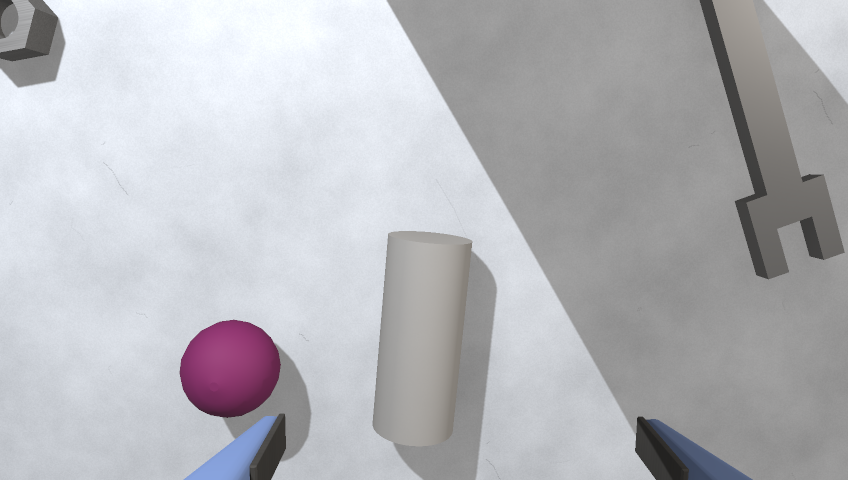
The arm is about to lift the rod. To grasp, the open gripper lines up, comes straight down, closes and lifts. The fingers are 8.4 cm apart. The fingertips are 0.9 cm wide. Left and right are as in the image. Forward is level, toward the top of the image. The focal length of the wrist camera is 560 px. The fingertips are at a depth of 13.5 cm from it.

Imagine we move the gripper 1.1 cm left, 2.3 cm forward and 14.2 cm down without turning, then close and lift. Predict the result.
It's held firmly, and lifts cleanly.
